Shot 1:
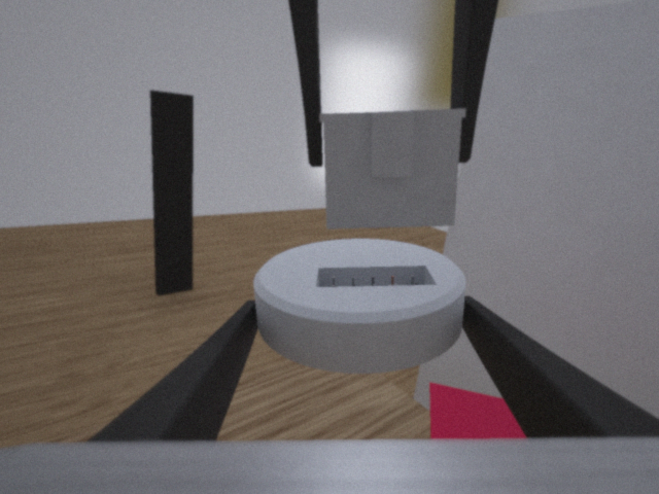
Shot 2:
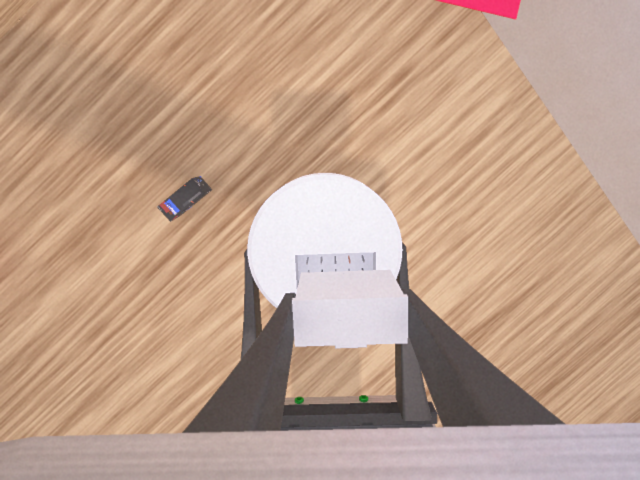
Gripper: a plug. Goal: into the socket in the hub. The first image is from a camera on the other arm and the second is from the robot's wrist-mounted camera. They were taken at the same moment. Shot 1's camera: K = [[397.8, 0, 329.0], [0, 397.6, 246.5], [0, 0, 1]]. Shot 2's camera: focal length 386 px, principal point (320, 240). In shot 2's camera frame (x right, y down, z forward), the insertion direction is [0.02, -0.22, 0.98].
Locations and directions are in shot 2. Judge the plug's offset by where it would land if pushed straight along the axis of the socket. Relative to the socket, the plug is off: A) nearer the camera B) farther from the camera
B

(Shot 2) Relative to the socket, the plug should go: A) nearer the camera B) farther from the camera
A

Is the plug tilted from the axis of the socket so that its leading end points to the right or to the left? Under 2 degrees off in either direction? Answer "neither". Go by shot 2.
neither

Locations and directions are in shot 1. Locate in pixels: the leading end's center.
(386, 220)

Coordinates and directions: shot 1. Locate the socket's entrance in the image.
(373, 275)

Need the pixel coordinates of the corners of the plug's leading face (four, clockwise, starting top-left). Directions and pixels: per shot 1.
(328, 216), (440, 213), (454, 226), (326, 229)

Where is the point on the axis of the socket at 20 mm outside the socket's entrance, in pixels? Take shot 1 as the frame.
(374, 209)

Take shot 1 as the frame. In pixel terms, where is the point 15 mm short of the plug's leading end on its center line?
(387, 165)

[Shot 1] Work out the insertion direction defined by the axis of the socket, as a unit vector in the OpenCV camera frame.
[0.03, 0.95, 0.31]

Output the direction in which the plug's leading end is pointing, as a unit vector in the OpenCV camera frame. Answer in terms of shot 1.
[0.03, 0.95, 0.31]

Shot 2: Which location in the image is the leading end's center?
(346, 289)

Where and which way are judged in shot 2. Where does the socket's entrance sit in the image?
(335, 271)

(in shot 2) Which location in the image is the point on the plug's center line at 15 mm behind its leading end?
(348, 304)

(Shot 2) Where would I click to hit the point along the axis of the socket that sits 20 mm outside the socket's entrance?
(336, 287)

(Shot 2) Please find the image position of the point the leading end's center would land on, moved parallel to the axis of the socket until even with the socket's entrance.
(344, 275)

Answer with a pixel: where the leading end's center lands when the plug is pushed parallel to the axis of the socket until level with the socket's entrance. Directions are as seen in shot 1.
(386, 278)

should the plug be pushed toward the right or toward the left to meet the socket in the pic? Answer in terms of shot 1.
toward the left

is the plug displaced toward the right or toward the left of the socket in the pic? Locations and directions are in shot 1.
toward the right
